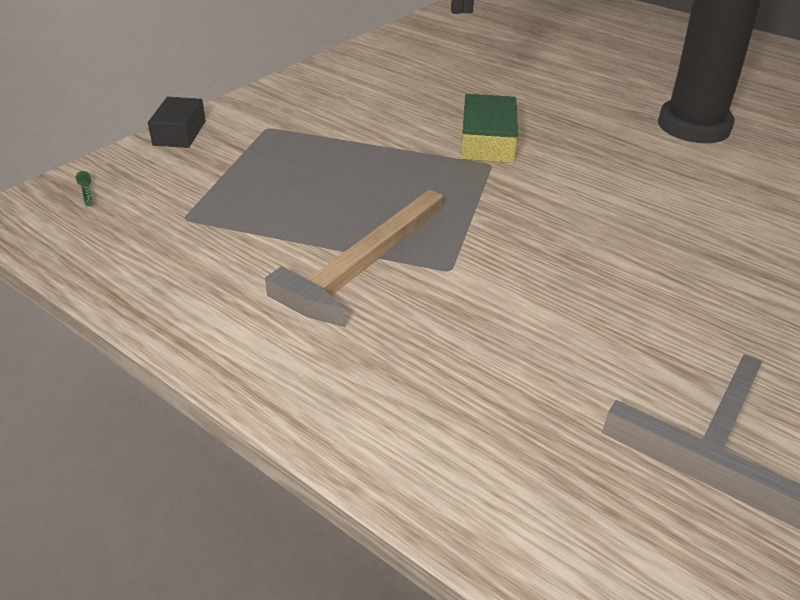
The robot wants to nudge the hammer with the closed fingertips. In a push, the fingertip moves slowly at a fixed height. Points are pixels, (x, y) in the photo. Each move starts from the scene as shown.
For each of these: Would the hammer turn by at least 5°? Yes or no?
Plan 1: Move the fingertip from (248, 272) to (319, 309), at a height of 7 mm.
Yes
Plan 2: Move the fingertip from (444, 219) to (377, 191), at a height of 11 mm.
Yes
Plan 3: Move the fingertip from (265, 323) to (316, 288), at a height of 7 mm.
No
